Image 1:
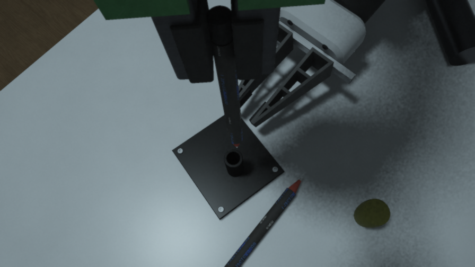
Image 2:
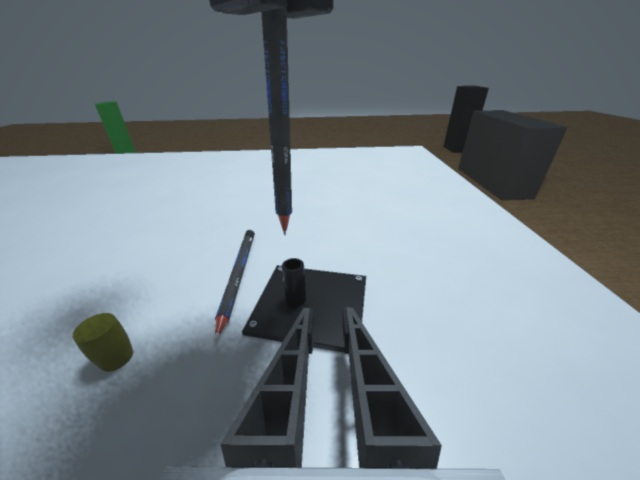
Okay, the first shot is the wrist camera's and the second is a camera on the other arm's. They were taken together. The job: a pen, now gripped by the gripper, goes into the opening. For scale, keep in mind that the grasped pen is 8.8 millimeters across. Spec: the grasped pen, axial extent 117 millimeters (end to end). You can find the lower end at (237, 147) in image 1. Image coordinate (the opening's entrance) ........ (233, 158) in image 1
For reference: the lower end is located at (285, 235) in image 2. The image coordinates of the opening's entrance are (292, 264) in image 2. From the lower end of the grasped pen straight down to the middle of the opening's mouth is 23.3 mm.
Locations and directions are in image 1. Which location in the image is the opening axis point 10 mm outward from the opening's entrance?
(232, 154)
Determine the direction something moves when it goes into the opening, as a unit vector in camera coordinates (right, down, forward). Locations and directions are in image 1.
[0.05, 0.36, 0.93]
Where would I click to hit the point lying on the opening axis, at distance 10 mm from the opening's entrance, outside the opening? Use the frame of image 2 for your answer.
(291, 251)
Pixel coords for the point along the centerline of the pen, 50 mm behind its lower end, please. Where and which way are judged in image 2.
(280, 144)
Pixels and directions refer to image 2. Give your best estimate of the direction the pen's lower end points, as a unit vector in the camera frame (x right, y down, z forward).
[-0.04, 0.80, 0.60]
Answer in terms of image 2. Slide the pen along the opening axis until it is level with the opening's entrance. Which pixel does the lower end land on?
(288, 267)
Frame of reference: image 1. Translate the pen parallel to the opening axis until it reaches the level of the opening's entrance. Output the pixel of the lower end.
(238, 157)
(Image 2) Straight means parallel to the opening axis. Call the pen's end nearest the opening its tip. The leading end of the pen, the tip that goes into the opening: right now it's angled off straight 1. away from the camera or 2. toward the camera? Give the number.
1
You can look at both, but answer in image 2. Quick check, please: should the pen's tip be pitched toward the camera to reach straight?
Yes
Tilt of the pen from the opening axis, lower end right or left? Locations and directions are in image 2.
Left
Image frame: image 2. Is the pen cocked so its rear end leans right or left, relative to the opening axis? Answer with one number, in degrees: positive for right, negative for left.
2
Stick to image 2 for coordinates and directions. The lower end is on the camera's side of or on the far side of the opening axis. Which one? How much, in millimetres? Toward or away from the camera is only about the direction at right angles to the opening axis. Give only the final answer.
Camera's side, 3 mm
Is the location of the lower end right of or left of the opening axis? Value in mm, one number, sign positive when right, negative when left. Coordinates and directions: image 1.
4
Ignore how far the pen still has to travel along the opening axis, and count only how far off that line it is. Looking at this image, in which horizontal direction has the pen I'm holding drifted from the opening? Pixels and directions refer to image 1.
To the right.
